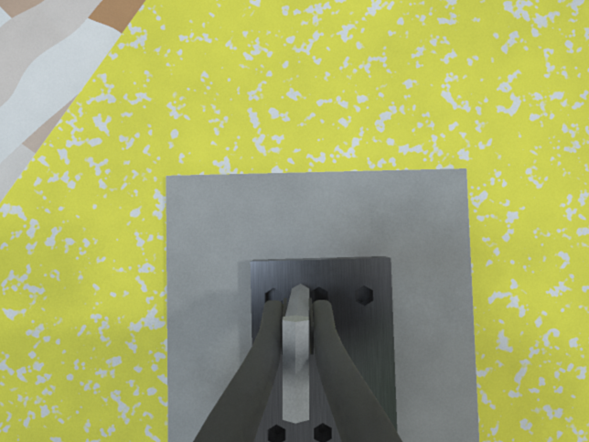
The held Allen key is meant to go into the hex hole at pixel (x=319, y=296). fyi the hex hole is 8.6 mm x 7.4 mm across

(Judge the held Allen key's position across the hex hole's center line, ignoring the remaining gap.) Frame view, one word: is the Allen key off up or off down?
up
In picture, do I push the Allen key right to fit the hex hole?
Yes
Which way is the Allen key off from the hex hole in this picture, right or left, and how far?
Left, 7.7 mm
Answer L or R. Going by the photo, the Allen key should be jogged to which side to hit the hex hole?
R
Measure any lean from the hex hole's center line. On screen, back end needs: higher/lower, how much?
Higher, 2°
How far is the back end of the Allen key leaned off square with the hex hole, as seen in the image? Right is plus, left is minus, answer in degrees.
-2°
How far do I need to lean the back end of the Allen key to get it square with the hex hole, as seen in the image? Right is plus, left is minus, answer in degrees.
2°
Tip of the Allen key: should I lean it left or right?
Left.
